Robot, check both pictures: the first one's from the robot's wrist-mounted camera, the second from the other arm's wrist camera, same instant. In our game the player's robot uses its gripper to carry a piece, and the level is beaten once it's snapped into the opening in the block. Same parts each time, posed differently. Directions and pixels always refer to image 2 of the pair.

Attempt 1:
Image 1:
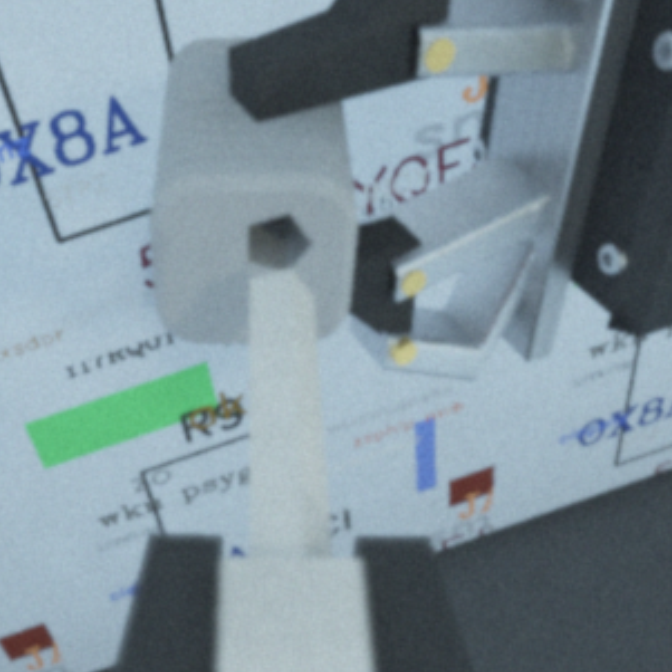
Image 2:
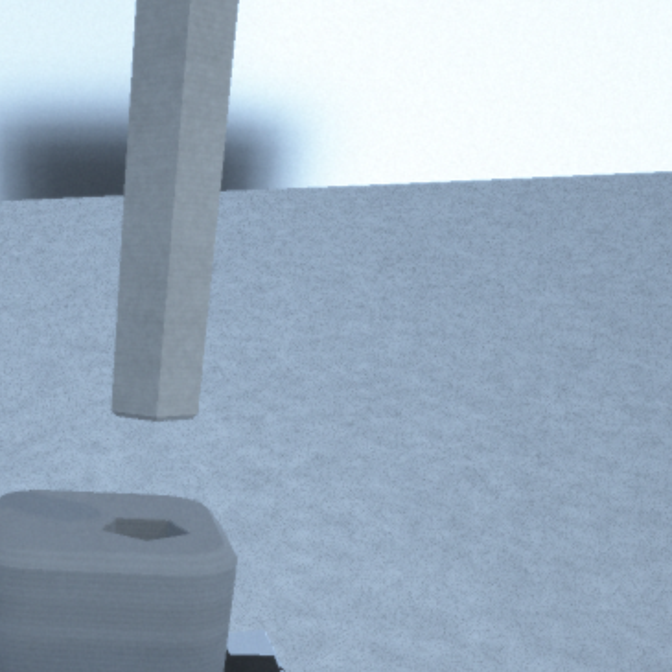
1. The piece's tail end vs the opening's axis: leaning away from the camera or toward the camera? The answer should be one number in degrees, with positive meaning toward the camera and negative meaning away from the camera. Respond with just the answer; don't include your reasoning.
0
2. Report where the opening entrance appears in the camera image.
(144, 527)

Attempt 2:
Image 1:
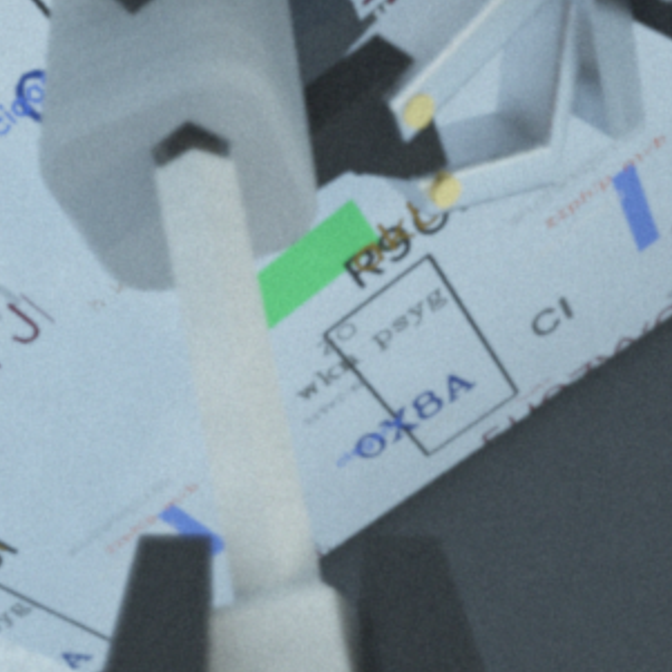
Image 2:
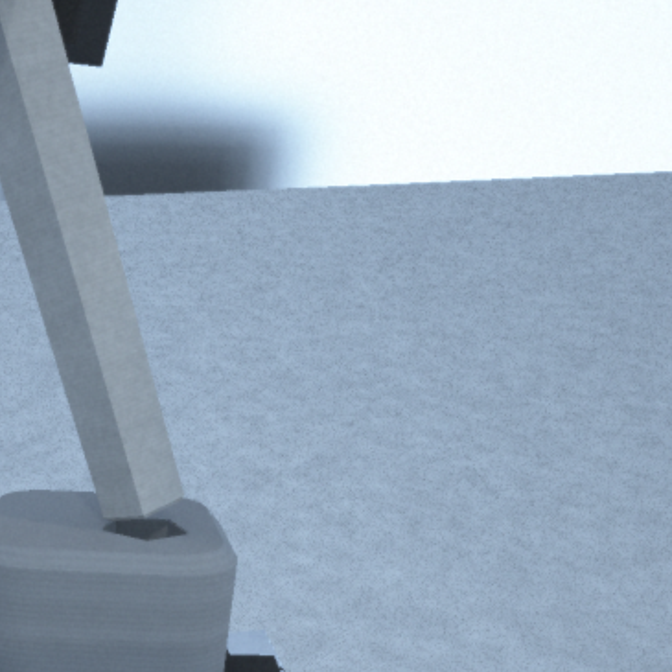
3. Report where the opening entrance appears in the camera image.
(144, 527)

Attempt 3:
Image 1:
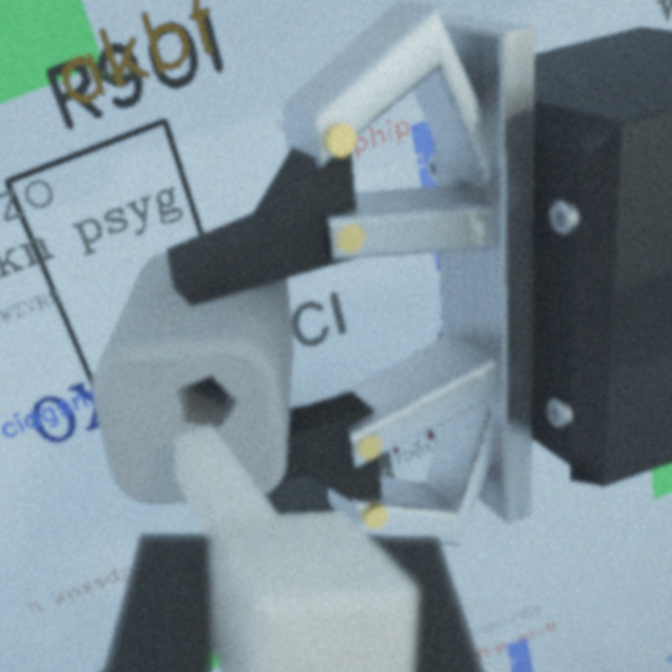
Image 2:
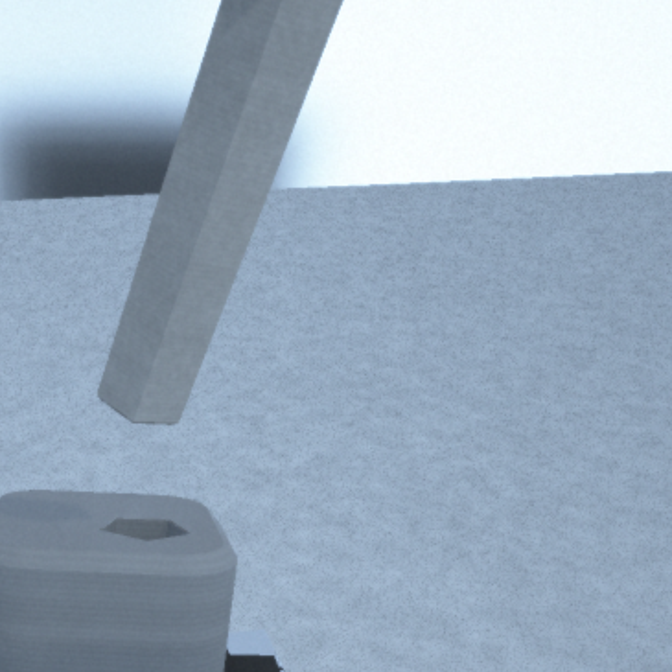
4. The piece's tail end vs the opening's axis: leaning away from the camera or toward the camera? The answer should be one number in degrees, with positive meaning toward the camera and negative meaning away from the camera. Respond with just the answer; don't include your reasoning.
+16
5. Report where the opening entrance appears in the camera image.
(144, 527)

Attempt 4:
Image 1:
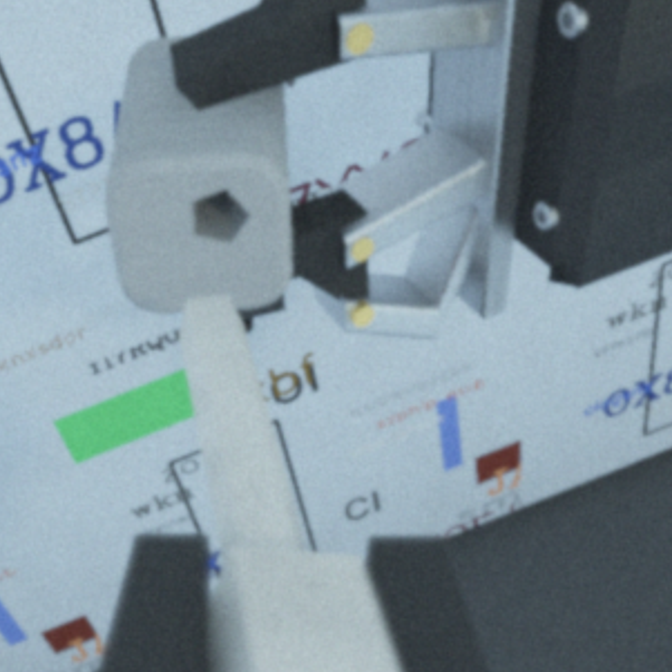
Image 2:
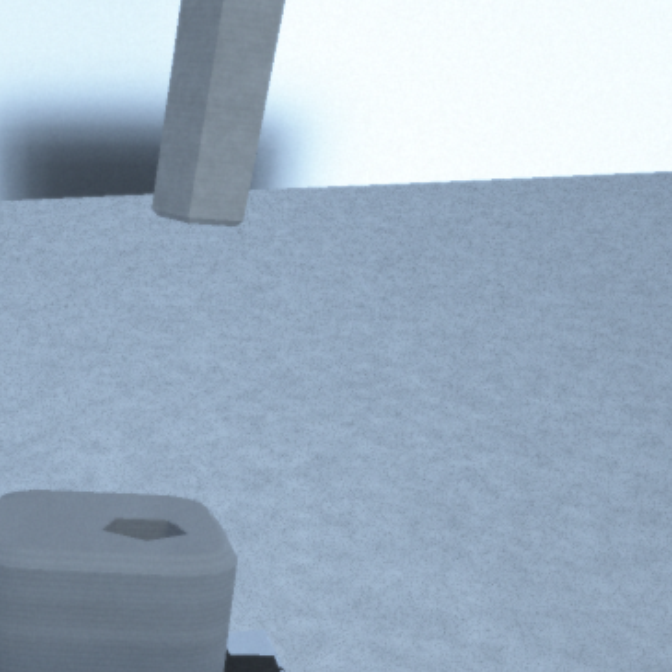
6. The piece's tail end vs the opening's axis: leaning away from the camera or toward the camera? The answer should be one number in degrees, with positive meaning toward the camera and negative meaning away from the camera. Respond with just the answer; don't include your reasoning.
+9
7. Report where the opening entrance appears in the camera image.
(144, 527)

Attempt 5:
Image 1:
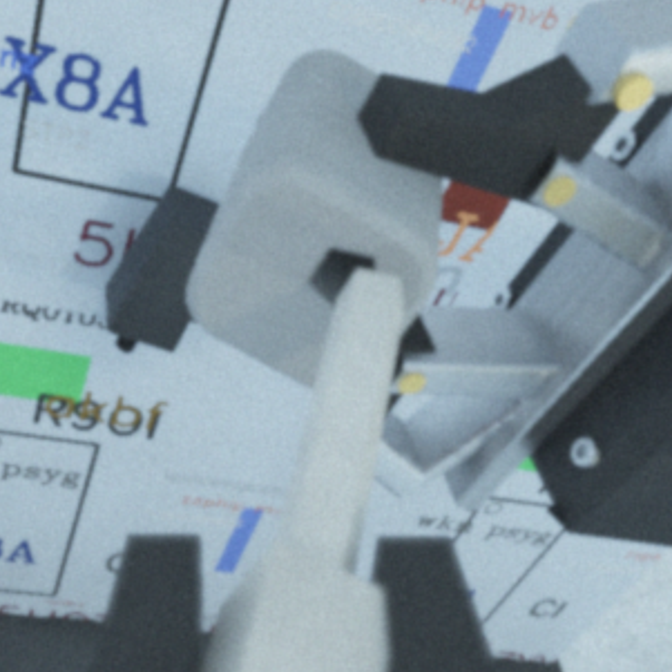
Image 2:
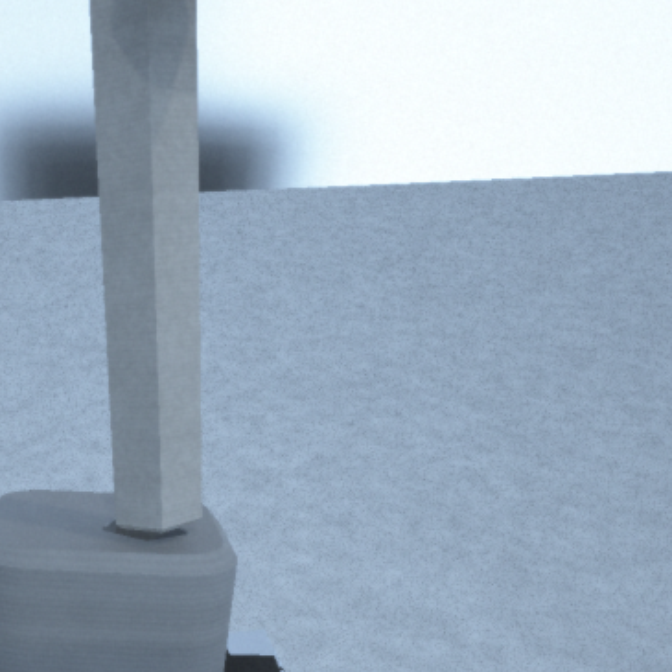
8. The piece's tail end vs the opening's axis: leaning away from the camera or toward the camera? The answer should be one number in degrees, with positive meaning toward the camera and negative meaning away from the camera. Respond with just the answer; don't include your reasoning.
+1
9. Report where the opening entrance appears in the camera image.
(144, 527)

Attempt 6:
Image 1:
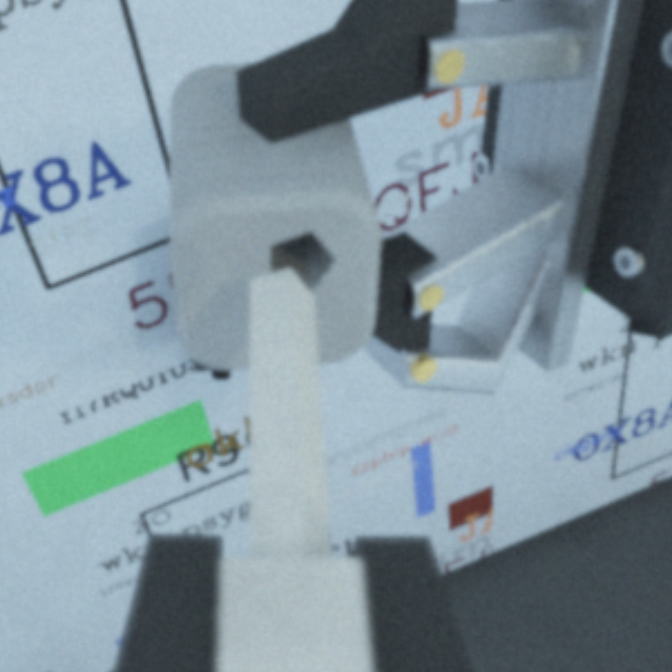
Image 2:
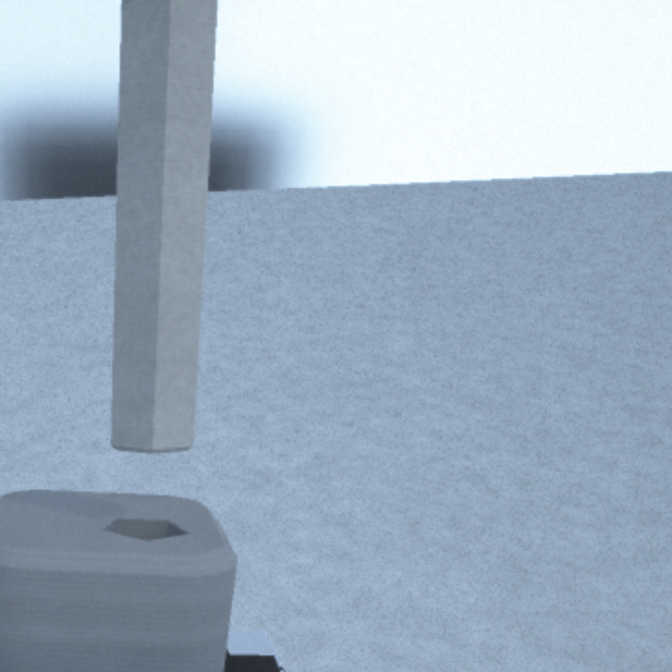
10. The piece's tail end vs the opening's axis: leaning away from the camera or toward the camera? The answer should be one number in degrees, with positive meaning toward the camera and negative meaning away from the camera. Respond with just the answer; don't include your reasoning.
-3
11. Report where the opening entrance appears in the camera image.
(144, 527)
